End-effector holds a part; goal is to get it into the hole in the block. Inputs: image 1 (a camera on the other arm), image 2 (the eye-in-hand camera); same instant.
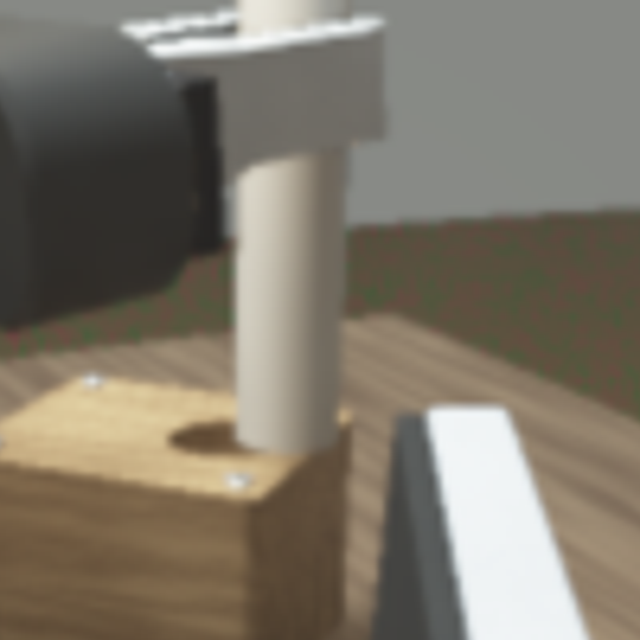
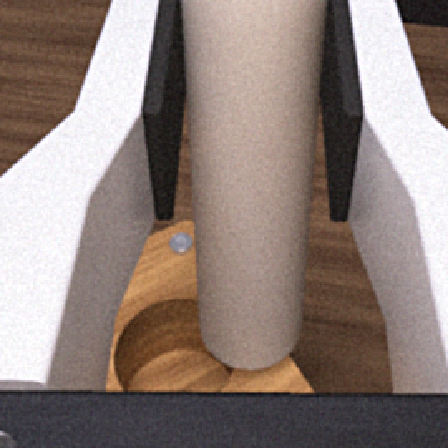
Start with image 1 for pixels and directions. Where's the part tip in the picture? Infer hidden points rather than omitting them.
(287, 436)

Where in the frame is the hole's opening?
(225, 438)

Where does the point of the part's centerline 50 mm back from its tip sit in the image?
(293, 160)

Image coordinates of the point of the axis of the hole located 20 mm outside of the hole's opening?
(226, 334)

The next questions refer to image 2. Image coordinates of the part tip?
(250, 321)

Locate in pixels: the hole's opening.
(175, 352)

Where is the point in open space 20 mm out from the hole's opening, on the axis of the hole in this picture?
(169, 284)

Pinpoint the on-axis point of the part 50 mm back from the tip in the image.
(252, 118)

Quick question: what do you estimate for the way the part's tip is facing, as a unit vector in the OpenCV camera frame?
[-0.01, 0.81, 0.59]

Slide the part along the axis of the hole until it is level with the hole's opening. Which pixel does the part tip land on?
(250, 332)

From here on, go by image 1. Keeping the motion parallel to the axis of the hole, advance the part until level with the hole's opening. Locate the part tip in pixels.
(287, 454)

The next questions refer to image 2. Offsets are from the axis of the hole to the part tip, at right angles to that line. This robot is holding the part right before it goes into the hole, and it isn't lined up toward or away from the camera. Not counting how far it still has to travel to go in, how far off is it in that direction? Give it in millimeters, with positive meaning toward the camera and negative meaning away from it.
-2.9 mm

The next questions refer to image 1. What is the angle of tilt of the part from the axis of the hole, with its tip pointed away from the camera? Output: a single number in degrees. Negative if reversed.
0
